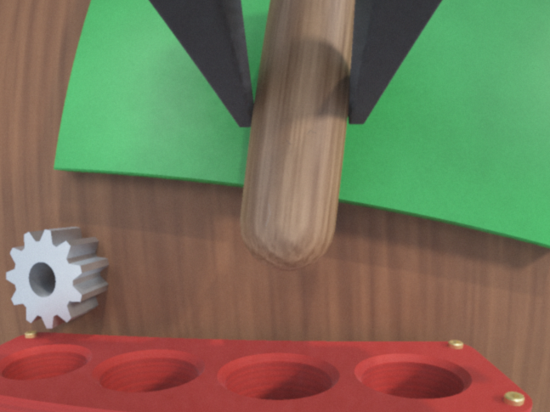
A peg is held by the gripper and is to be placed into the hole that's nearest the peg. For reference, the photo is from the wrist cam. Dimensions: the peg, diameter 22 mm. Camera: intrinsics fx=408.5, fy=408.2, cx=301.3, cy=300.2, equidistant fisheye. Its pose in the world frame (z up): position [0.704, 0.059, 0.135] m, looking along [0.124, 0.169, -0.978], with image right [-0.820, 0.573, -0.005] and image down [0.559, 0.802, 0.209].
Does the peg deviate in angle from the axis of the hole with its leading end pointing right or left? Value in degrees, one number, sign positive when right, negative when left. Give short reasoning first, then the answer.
Leading end at (282, 270)
50 mm back along its center line: (306, 65)
If it were straight, that would be at (285, 61)
The difference has a component of 21.3 px right
At about 4.23 px/mm, that's 21.3 / 4.23 = 5.0 mm
Its rear end leans asin(5.0 / 50) = 6° that way, so its leading end points left
So: -6

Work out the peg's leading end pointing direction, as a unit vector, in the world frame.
[0.66, 0.75, 0.03]

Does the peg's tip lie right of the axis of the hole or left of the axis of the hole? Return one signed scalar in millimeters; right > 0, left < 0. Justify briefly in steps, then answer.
Leading end at (282, 270), hole at (278, 373)
Gap along the axis ≈ 24.9 mm
Pushed straight in, it lands at (282, 369)
Its miss has a component of 4.1 px right
Scale that way ≈ 4.07 px/mm
Offset = 4.1 / 4.07 = 1.0 mm
So: 1.0

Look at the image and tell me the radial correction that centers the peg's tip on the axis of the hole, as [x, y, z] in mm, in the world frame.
[0.7, -0.5, 2.2]

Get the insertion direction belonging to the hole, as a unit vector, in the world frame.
[0.58, 0.81, 0.00]

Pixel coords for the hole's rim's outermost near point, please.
(278, 396)

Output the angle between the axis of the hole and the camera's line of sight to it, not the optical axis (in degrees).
68°

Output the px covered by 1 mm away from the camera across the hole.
1.6

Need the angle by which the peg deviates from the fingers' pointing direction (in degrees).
65°

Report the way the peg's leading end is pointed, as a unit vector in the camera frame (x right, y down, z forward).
[-0.11, 0.98, 0.18]

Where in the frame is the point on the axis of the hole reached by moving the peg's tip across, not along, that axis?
(278, 271)
